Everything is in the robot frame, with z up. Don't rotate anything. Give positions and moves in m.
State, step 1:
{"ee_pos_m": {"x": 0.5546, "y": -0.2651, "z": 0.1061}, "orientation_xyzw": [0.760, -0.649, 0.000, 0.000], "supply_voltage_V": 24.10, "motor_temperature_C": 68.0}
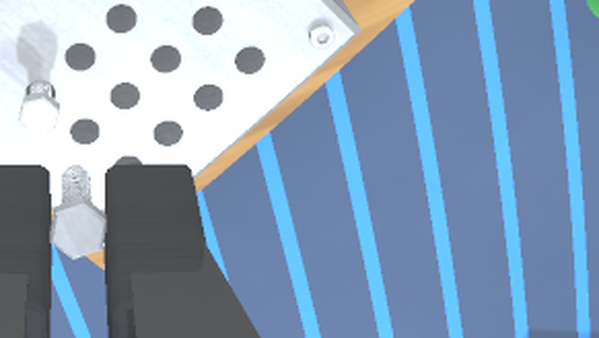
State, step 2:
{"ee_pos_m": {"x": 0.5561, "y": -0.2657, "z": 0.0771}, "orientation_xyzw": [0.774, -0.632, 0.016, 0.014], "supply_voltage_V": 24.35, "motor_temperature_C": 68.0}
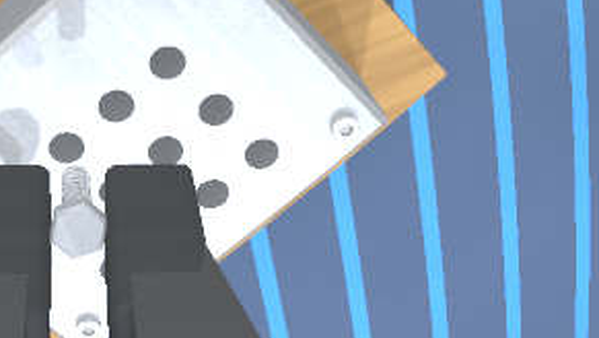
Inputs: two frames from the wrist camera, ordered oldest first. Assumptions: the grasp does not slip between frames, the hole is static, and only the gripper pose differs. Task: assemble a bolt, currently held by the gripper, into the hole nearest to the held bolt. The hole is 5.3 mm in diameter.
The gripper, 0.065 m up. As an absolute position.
{"x": 0.5561, "y": -0.2657, "z": 0.1421}
